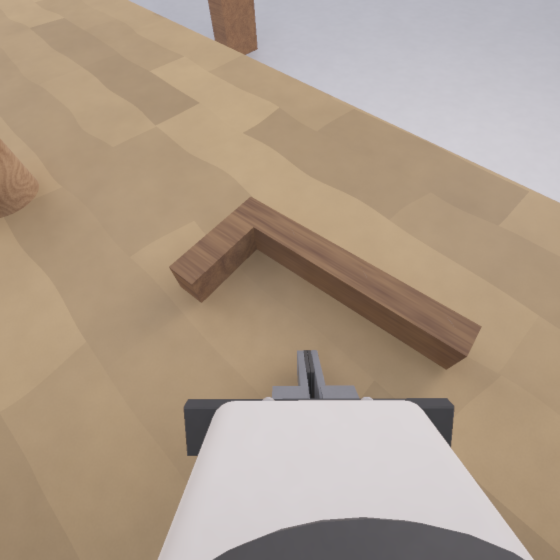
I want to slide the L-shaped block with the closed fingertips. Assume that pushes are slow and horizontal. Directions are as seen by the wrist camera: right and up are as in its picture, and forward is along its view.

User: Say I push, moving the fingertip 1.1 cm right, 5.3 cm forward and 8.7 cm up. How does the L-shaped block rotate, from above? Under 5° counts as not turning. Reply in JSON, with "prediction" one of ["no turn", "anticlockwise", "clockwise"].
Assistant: {"prediction": "anticlockwise"}
